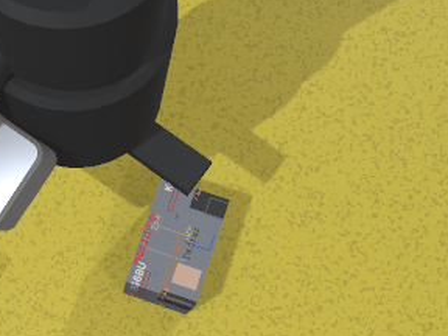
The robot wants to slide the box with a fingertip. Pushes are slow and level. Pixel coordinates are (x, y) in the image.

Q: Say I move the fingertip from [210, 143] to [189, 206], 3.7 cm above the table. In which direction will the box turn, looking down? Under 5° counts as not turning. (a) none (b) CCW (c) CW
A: a
